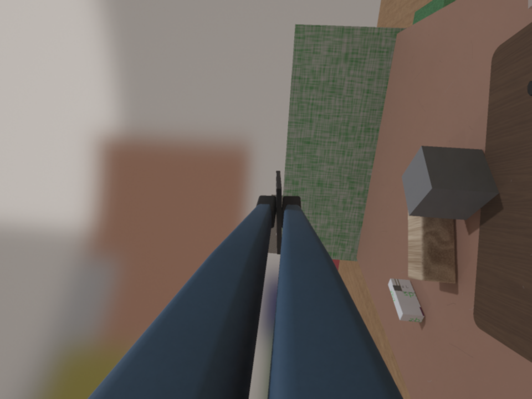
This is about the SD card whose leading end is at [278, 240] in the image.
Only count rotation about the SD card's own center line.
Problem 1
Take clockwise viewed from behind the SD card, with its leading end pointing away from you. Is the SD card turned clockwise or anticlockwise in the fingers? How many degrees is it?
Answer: anticlockwise, 4 deg

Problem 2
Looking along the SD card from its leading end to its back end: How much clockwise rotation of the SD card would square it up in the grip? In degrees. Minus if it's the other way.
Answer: -4
